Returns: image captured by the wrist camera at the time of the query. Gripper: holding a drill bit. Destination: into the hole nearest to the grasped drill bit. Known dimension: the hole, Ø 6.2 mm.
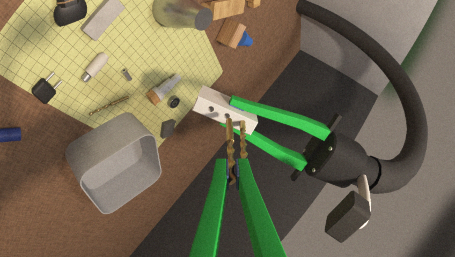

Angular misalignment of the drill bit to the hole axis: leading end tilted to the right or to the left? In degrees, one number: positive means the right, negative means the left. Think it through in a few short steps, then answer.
Leading end at (229, 120)
50 mm back along its center line: (231, 152)
If it were straight, that would be at (227, 150)
The difference has a component of 4.0 px to the right
At about 1.37 px/mm, that's 4.0 / 1.37 = 2.9 mm
Its back end leans asin(2.9 / 50) = 3° that way, so its leading end points to the left
Answer: -3
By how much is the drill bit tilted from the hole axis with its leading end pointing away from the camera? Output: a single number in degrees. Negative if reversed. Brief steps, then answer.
If it were straight, the drill bit would be seen about 26° from end-on
It's seen about 28° from end-on
Its back end leans 28 - 26 = 2° further from the camera, so its leading end points nearer to the camera
Answer: -2
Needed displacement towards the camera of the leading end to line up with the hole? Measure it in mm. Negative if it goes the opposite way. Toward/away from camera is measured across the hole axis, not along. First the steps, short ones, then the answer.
Leading end at (229, 120), hole at (226, 116)
Gap along the axis ≈ 17.8 mm
Pushed straight in, it lands at (229, 112)
Its miss has a component of 3.6 px nearer to the camera
Scale that way ≈ 0.91 px/mm
Offset = 3.6 / 0.91 = 4.0 mm
Answer: -4.0
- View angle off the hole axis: 25 degrees
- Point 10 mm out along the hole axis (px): (226, 120)
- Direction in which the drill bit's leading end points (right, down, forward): [-0.02, -0.51, 0.86]
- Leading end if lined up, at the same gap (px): (226, 123)
